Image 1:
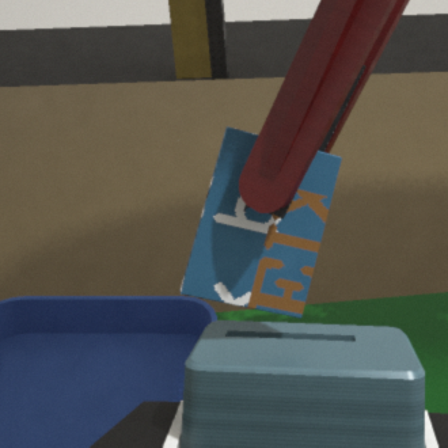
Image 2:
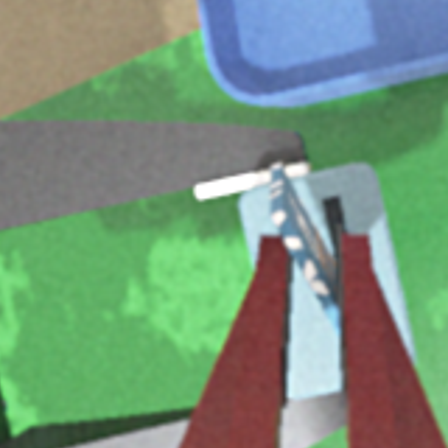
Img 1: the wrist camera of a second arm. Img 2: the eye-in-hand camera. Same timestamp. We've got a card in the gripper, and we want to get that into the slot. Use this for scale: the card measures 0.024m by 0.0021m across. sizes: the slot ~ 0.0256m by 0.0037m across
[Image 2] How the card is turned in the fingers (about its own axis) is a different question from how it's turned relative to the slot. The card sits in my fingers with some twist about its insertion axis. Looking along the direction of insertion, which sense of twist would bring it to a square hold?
Clockwise

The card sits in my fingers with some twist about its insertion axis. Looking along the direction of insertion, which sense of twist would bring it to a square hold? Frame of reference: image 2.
Clockwise

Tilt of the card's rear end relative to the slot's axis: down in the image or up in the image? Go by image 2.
Down

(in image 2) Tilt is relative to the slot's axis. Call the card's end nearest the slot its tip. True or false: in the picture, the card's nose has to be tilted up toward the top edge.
False

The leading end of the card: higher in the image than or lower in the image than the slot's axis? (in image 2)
Higher

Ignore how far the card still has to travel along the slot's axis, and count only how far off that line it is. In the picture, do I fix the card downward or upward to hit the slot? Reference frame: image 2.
Fix it downward in the picture.

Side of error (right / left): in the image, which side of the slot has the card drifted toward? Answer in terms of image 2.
Left

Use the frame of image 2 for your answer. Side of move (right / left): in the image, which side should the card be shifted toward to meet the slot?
Right

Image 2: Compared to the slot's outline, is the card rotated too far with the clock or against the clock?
against

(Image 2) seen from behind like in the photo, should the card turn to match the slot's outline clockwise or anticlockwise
clockwise

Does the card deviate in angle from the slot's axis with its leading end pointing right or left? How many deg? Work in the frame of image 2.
Left, 3 degrees
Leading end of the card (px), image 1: (241, 305)
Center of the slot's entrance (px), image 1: (290, 335)
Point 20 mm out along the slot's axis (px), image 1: (294, 231)
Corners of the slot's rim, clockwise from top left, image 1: (227, 330), (354, 335), (355, 341), (225, 336)
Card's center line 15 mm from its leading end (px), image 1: (262, 227)
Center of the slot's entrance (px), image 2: (344, 262)
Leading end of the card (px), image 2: (306, 221)
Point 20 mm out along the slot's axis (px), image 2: (348, 273)
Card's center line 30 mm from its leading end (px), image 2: (313, 275)
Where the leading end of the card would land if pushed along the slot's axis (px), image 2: (307, 219)
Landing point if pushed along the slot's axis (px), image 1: (239, 342)
